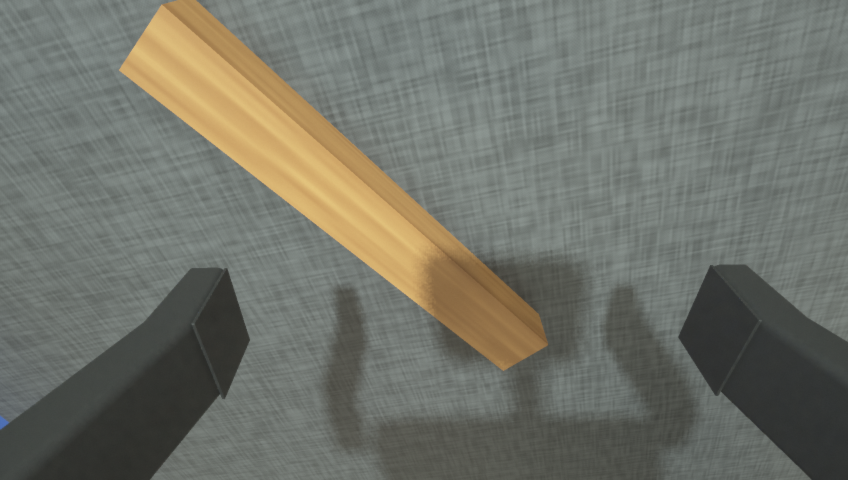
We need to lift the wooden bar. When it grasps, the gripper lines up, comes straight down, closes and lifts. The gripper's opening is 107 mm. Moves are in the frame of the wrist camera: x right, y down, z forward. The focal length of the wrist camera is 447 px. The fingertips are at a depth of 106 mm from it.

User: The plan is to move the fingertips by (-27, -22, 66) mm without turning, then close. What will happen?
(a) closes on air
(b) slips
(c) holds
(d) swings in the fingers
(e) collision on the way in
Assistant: c

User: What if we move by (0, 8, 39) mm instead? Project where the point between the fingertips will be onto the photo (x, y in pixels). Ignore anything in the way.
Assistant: (454, 311)

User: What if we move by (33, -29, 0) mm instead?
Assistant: (607, 182)

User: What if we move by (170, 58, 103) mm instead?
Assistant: (810, 396)

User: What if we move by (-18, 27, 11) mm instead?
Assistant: (392, 401)
